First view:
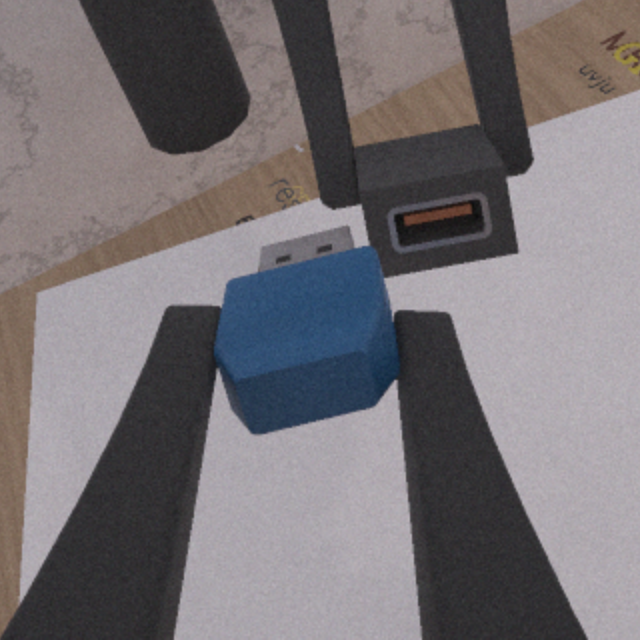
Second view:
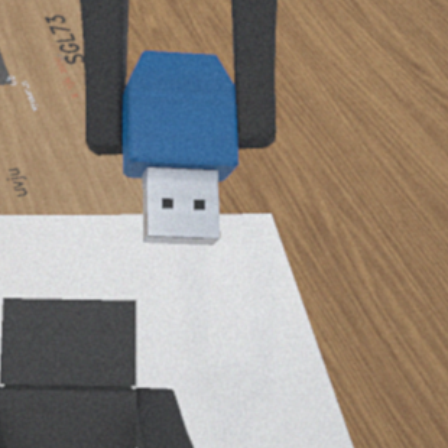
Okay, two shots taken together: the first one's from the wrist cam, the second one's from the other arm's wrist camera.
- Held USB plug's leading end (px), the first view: [308, 250]
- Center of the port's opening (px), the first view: [439, 222]
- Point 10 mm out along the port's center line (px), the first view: [448, 249]
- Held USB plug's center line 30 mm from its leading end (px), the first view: [307, 377]
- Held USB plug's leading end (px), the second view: [181, 241]
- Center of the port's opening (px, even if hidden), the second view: [69, 303]
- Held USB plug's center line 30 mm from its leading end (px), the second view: [177, 75]
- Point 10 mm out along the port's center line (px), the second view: [71, 243]
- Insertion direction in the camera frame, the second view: [-0.02, 0.97, -0.24]
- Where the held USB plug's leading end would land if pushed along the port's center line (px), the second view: [182, 303]
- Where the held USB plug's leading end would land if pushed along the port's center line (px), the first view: [310, 223]

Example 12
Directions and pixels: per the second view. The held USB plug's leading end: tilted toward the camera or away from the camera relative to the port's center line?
Toward

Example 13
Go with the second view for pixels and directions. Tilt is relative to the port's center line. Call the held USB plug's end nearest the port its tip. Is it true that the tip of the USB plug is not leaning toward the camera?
No

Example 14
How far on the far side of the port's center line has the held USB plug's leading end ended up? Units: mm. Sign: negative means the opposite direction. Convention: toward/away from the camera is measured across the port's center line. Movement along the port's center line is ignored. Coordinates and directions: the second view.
-2

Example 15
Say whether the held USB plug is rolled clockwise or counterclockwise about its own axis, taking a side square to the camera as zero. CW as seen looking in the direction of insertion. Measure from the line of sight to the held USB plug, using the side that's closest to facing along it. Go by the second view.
Counterclockwise

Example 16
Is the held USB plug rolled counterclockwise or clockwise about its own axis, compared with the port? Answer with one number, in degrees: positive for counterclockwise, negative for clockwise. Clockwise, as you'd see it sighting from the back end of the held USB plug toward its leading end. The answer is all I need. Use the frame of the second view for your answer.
+3.7

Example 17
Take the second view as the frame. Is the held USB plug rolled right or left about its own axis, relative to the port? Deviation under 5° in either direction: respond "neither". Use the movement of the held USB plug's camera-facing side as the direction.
neither

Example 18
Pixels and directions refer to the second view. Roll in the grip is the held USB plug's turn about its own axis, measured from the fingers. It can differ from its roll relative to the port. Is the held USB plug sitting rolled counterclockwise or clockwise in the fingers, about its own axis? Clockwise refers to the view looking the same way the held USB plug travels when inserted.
Counterclockwise

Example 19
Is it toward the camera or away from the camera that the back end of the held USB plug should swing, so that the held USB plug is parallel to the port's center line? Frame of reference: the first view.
Toward
